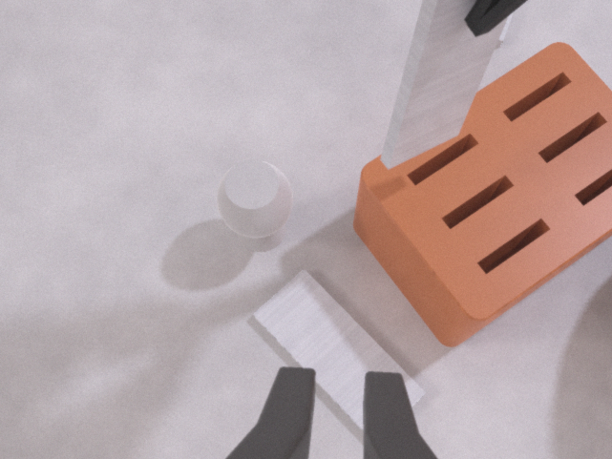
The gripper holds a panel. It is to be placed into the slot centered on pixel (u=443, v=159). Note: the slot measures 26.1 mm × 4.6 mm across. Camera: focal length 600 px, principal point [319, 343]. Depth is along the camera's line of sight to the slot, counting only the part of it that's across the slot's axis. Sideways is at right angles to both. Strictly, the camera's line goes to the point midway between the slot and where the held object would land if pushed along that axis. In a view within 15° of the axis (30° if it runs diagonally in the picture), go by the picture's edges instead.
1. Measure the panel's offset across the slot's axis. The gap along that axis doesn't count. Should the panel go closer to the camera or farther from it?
Farther

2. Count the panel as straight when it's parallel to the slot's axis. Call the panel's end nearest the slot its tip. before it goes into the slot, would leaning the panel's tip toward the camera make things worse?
yes

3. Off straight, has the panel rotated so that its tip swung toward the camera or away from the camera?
Toward the camera

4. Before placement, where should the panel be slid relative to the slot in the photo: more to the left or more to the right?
It should be slid more to the right.

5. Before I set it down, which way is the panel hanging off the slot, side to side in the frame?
Left

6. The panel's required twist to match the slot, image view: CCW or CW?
CCW

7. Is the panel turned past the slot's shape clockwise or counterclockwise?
clockwise
